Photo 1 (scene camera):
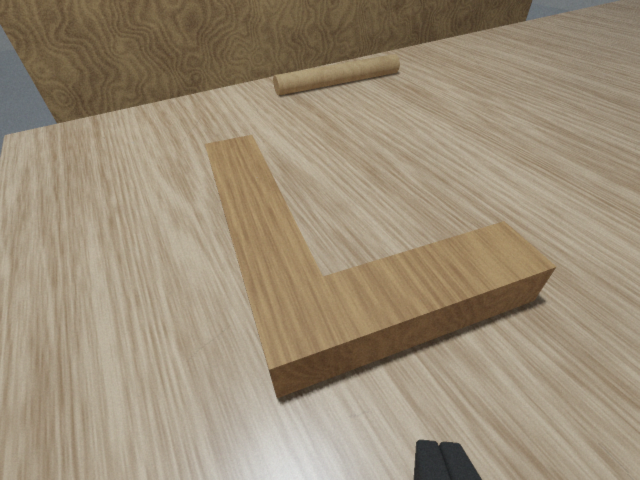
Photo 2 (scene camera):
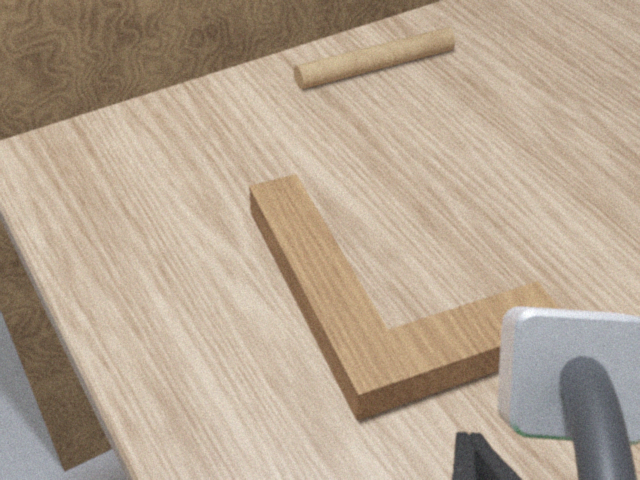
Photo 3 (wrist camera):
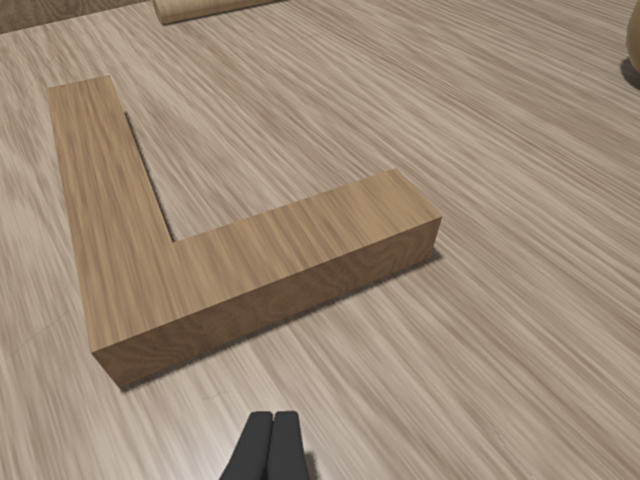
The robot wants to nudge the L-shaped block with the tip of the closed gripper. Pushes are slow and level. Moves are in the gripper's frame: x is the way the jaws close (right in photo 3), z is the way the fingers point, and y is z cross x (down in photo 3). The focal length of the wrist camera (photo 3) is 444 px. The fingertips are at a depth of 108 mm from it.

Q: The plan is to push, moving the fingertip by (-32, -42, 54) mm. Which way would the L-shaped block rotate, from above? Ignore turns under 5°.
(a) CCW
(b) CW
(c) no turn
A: c

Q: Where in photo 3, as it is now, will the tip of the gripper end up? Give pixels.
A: (192, 241)
